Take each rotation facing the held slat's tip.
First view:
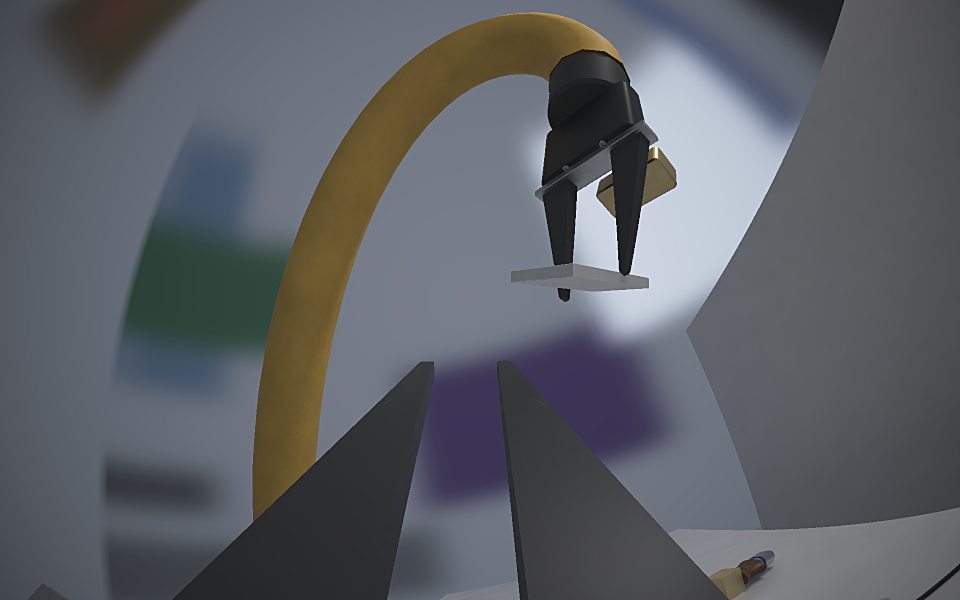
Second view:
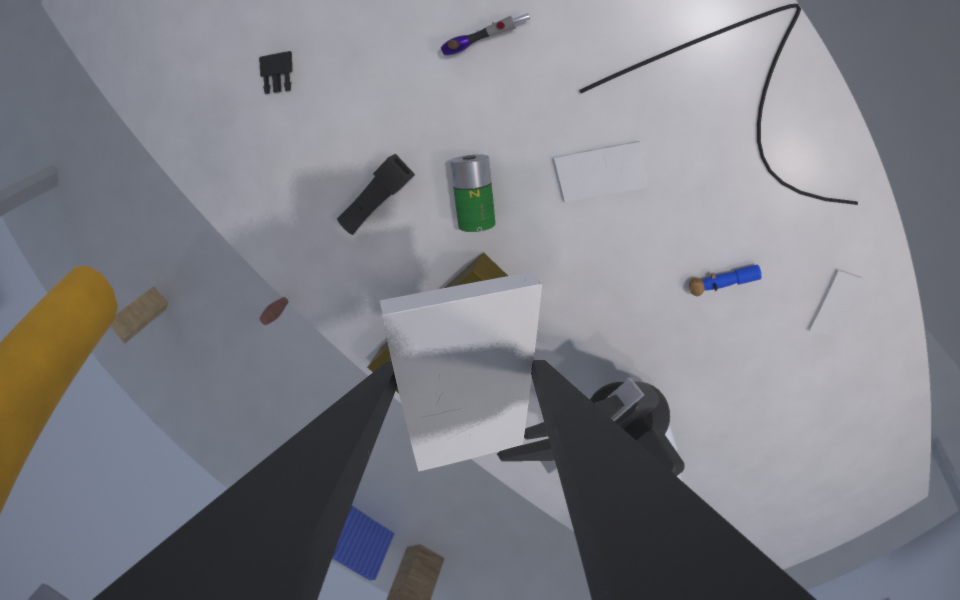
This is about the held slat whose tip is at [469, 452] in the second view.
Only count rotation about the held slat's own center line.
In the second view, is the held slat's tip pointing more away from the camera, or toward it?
away

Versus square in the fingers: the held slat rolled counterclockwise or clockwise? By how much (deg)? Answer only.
17° clockwise

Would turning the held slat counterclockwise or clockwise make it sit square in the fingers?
counterclockwise

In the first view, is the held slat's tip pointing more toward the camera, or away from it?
toward
